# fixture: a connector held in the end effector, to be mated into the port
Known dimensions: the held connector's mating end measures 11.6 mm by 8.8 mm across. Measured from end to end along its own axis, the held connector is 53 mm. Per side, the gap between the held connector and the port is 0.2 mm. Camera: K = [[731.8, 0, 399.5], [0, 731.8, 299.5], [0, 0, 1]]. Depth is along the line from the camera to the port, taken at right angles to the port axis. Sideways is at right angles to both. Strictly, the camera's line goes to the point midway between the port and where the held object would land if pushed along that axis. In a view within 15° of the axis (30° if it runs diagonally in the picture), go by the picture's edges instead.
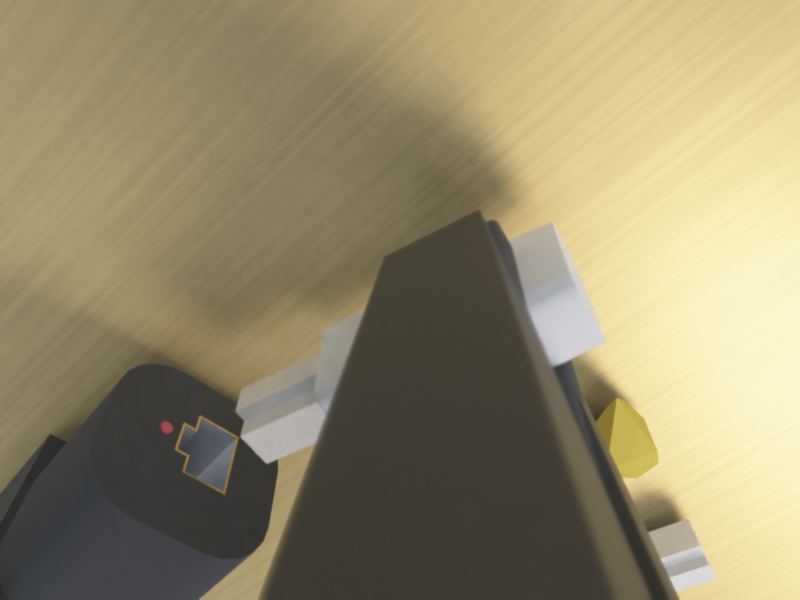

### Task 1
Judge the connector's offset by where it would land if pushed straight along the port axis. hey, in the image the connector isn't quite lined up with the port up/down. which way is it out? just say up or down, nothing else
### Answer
down
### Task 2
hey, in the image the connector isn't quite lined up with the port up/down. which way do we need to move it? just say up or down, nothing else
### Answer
up
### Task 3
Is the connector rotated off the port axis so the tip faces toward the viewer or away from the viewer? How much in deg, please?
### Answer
6 deg toward
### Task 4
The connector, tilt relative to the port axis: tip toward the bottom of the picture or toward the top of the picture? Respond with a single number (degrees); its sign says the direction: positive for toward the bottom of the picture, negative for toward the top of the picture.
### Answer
-18
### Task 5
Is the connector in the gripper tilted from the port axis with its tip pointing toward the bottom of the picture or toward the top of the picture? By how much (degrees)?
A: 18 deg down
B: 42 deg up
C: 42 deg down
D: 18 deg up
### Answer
D
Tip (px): (258, 423)
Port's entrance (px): (211, 453)
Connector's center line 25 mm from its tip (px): (398, 360)
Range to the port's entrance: 12.5 cm
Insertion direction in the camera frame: [-0.66, 0.64, 0.40]
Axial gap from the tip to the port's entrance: 11.1 mm
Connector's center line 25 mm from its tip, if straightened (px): (361, 322)
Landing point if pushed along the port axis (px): (218, 462)
